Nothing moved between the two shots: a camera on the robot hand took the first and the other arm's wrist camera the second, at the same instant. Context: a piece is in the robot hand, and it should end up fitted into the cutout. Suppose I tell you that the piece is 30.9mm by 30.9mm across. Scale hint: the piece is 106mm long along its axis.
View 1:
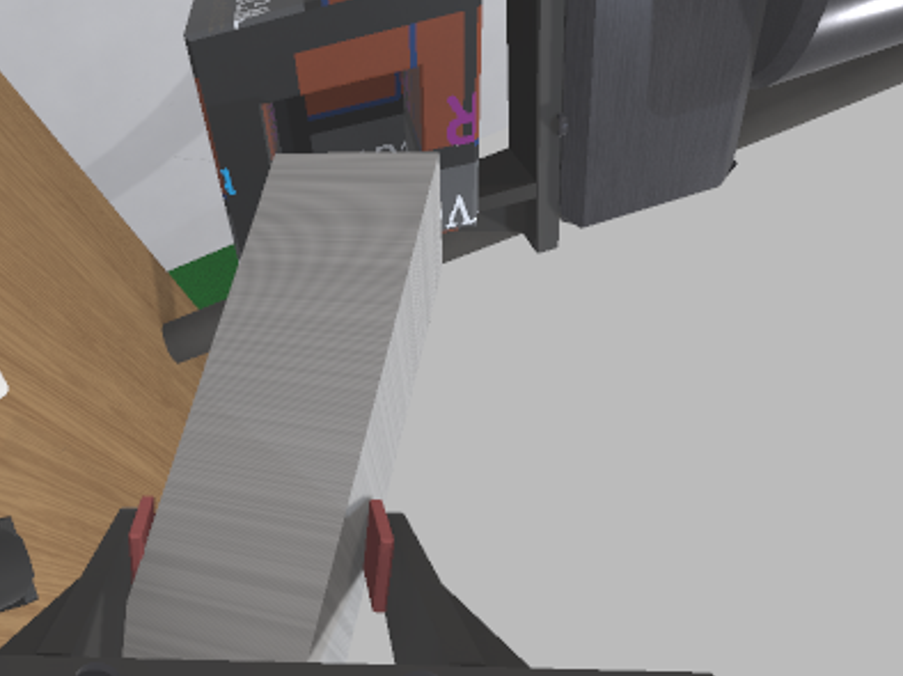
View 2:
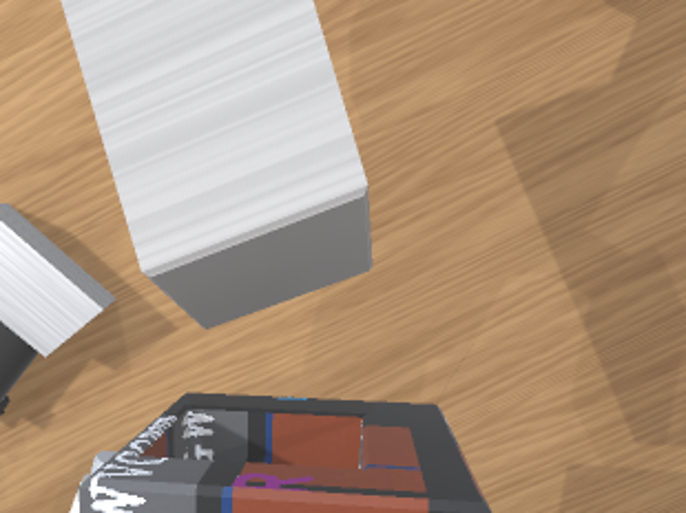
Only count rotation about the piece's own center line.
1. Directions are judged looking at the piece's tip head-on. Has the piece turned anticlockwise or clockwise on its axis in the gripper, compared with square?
Clockwise
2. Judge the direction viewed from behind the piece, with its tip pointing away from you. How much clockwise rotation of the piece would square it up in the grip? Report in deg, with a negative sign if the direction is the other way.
15
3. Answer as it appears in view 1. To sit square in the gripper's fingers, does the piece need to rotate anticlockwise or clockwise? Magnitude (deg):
15 degrees clockwise
